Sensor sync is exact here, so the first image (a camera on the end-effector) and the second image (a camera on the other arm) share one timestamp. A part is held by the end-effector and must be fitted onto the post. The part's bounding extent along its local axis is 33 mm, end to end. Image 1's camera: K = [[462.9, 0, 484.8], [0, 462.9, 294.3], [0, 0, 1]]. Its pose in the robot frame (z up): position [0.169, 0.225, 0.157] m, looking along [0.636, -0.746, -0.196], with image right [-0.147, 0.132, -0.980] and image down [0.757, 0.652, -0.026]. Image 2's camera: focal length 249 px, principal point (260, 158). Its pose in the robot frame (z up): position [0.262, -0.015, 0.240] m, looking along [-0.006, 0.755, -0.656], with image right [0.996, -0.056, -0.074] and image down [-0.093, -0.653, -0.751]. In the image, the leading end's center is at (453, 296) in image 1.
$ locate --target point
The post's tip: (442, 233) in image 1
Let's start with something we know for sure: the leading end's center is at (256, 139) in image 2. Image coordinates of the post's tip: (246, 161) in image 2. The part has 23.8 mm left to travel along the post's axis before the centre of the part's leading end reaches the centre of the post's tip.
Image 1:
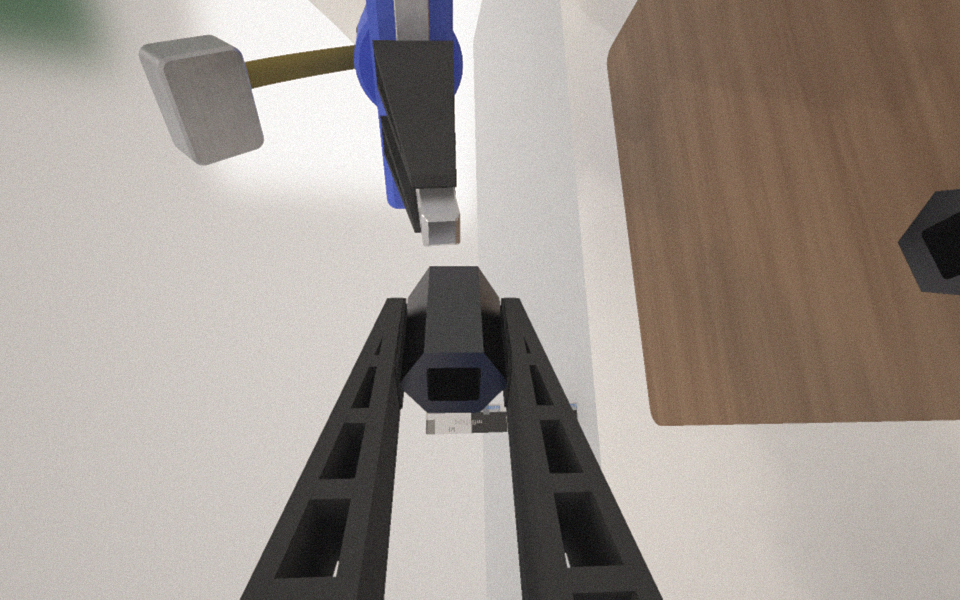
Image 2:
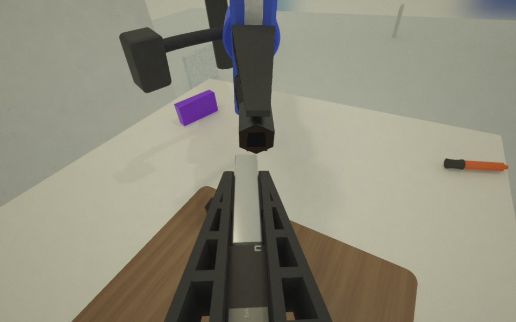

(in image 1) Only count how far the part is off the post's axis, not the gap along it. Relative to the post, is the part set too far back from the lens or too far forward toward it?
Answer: Too far back from the lens, 7 mm.
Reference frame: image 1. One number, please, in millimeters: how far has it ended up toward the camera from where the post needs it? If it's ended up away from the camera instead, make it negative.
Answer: -7 mm
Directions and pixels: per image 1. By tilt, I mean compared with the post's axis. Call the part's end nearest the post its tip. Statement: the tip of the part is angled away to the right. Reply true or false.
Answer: true
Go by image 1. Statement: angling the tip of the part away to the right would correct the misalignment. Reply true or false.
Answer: false
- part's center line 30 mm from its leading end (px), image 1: (453, 375)
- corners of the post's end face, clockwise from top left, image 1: (425, 220), (458, 218), (457, 245), (426, 247)
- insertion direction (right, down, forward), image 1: [-0.17, -0.65, 0.74]
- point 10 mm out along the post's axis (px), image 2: (246, 151)
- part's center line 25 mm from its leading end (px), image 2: (255, 117)
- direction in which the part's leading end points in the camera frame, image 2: [0.05, 0.71, -0.70]
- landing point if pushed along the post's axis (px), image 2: (258, 162)
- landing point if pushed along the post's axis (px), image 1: (445, 250)
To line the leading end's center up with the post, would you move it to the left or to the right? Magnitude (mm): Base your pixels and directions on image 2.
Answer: left, 7 mm
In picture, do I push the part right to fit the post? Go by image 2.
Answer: No
